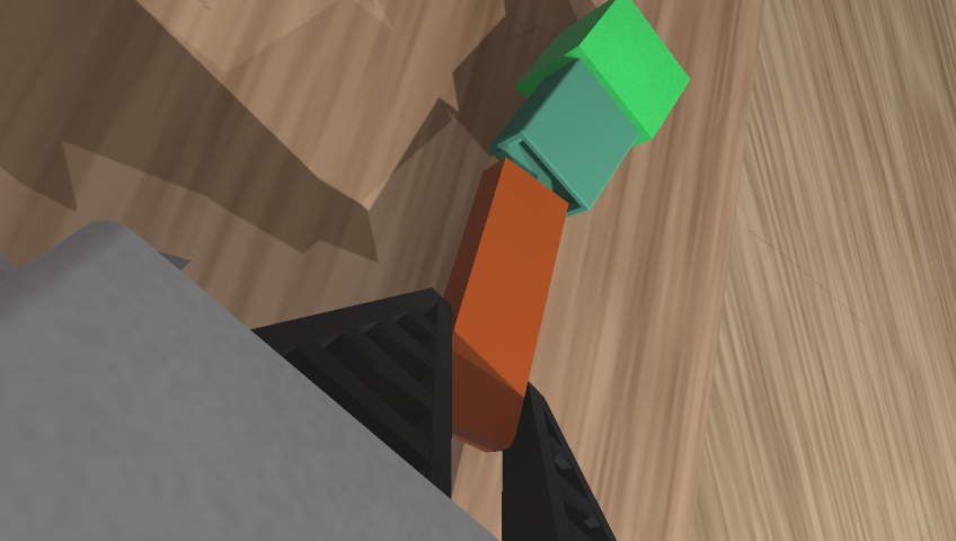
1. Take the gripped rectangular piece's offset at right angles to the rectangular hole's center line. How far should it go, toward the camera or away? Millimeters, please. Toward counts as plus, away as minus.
-2.1 mm
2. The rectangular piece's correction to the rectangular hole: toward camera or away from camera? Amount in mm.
Away from camera, 2.1 mm.
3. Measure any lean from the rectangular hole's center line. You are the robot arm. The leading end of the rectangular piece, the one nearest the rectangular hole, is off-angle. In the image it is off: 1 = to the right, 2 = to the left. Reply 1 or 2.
2
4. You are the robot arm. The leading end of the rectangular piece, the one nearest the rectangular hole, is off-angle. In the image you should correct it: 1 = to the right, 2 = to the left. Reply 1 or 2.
1
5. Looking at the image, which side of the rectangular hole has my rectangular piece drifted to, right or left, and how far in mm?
Left, 0.9 mm
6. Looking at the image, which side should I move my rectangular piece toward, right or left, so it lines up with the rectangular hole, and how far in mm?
Right, 0.9 mm
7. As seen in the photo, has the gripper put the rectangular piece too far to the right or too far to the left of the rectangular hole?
It has put it too far to the left.
